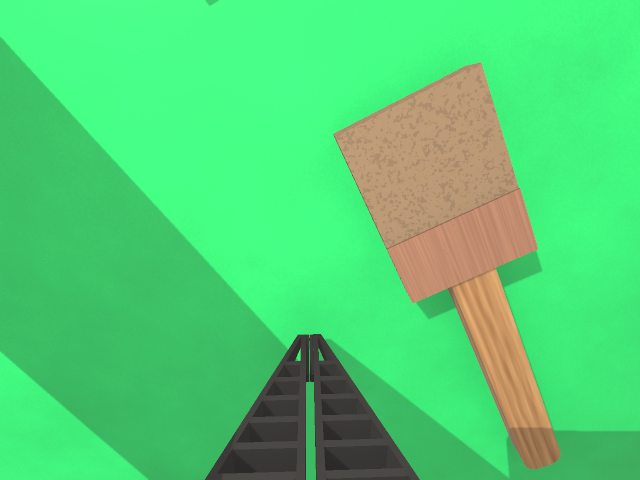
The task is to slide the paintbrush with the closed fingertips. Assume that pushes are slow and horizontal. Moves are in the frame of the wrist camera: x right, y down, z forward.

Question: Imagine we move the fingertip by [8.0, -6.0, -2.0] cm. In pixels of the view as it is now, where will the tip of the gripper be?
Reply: [518, 194]

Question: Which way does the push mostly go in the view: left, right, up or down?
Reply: right

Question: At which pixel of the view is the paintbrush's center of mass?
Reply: [468, 272]

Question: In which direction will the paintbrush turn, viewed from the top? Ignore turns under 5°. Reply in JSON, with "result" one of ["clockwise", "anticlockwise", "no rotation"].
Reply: {"result": "clockwise"}

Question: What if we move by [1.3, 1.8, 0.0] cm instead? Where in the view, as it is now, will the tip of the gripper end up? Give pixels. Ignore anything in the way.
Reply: [339, 378]
